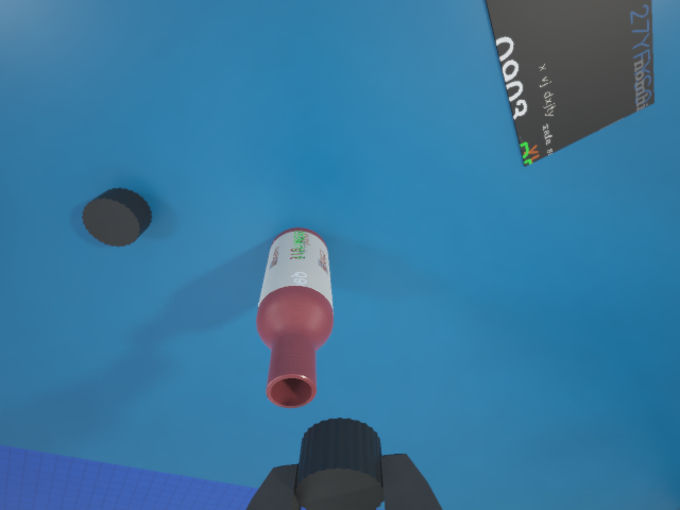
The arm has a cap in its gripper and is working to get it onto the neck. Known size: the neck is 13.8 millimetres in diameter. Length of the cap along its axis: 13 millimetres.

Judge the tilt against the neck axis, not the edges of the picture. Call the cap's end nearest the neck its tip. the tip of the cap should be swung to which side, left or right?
left
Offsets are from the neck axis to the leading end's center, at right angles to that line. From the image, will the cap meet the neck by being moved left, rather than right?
Yes
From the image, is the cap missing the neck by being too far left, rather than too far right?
No
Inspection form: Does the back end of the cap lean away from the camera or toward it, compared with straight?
The back end leans 2° toward the camera.
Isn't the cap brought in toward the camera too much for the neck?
No
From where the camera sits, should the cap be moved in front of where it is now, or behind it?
in front
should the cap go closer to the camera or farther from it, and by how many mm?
closer to the camera, 7 mm
